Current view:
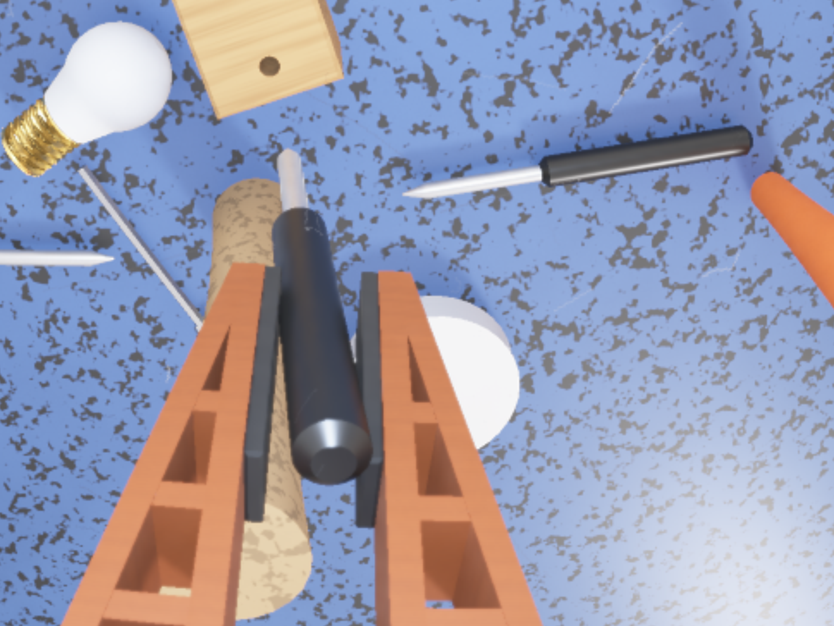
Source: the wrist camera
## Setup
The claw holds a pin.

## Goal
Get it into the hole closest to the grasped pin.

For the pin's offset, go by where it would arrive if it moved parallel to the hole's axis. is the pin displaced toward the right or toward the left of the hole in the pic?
toward the right
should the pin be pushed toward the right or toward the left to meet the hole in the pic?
toward the left
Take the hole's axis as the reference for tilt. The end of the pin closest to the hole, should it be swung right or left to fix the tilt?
It should be swung right.
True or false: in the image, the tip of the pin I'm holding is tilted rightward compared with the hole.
False
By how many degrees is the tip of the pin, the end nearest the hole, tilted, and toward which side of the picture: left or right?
4° to the left
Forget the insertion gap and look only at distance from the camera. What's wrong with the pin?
Too far from the camera.
